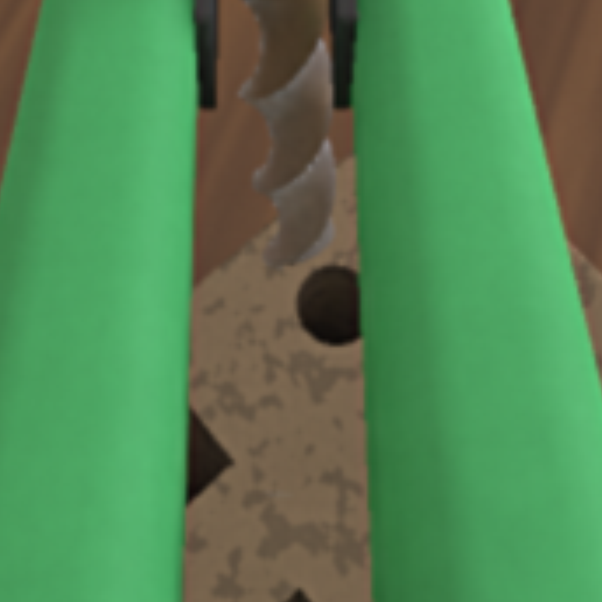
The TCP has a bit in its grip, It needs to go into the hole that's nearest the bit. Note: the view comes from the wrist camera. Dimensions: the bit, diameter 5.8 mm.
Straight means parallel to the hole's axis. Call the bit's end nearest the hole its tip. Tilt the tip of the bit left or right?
Left
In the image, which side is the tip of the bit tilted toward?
Right
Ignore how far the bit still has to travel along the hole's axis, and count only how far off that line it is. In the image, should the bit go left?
No
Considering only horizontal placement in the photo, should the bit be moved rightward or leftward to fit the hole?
It should be moved rightward.
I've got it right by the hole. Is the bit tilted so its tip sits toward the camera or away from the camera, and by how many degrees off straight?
Tip away from the camera, 5°
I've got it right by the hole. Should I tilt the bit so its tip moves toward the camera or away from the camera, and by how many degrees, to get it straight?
Tip toward the camera, 5°
